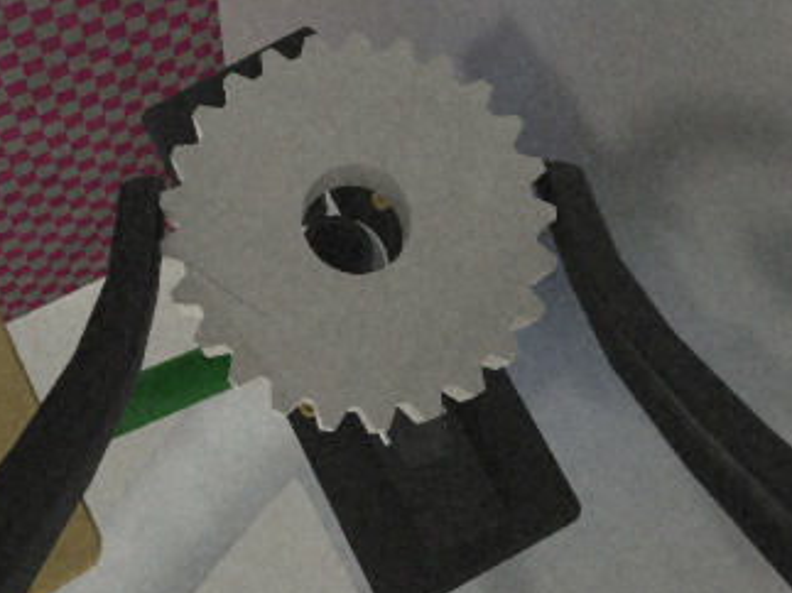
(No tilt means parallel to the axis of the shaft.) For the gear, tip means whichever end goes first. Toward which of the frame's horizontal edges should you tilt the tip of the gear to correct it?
Toward the top edge

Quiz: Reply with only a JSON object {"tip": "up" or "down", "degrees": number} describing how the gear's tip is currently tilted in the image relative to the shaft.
{"tip": "down", "degrees": 4.6}

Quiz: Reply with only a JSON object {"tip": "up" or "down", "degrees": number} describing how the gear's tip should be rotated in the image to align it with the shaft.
{"tip": "up", "degrees": 4.6}

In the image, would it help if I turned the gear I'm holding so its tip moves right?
Yes

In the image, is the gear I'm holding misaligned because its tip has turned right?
No

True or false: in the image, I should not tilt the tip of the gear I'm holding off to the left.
True

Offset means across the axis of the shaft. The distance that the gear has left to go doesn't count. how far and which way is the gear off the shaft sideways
2.0 mm right

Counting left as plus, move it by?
2.0 mm

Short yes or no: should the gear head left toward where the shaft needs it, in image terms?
Yes

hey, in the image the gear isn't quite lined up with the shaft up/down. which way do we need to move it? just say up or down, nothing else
down

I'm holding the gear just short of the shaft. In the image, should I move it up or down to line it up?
down
